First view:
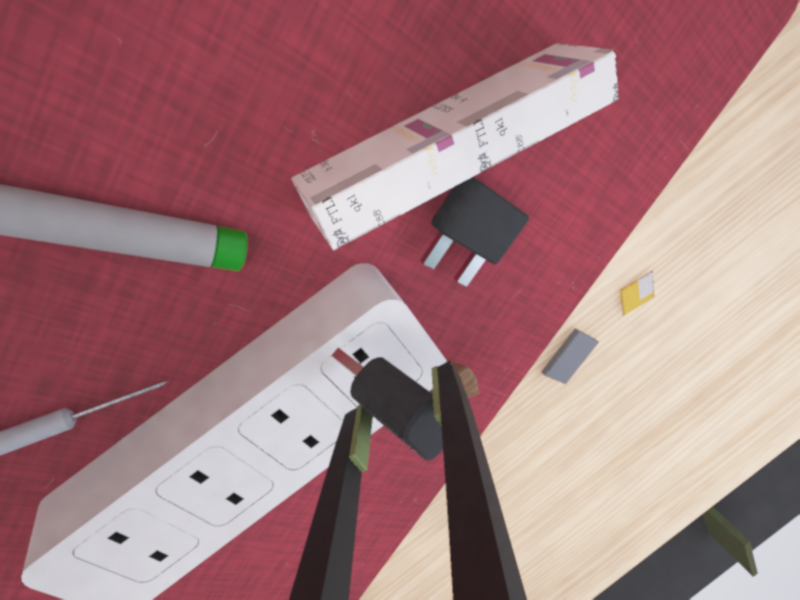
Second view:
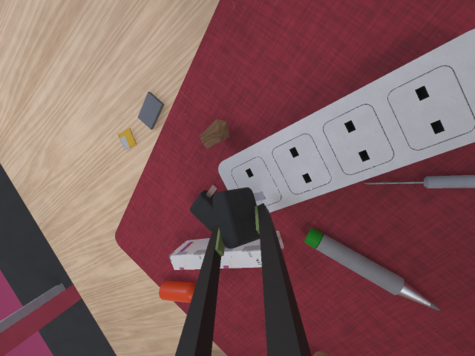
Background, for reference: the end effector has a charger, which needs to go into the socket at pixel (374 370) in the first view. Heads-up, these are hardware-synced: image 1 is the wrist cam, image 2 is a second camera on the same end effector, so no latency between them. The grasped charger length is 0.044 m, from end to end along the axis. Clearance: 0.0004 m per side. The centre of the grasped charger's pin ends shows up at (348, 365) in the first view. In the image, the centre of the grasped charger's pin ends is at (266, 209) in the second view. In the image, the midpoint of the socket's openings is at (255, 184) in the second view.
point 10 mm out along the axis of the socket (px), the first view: (382, 384)
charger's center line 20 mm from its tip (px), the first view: (385, 394)
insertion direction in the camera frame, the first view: [-0.36, -0.48, 0.80]
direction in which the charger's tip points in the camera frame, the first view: [-0.72, -0.46, 0.53]
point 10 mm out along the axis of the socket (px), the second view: (251, 188)
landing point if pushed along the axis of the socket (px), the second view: (270, 203)
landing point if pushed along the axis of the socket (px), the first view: (340, 349)
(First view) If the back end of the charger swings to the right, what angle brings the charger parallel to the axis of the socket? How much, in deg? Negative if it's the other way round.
-21
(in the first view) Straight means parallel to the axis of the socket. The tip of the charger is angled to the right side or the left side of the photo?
It is angled to the left side.
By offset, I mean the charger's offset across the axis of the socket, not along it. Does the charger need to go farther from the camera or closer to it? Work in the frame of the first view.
Farther from the camera, by 18.8 mm.
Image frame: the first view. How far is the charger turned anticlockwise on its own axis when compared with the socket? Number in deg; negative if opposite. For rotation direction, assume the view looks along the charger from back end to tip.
0
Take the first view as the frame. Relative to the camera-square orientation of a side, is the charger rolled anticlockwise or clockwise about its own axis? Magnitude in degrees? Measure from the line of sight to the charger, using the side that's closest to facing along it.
clockwise, 4°
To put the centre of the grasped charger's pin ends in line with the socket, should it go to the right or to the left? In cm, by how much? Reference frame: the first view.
right, 0.82 cm
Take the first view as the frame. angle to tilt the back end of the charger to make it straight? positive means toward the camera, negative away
+16°
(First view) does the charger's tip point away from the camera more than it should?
no
